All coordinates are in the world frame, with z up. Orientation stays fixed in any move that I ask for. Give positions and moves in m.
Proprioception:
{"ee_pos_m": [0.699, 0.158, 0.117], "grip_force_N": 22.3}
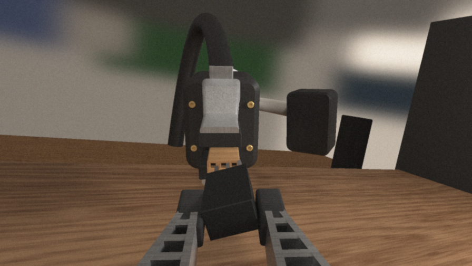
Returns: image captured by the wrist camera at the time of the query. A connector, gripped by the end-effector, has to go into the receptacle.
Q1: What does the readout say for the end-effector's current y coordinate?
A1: 0.158 m
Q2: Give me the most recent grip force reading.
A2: 22.3 N
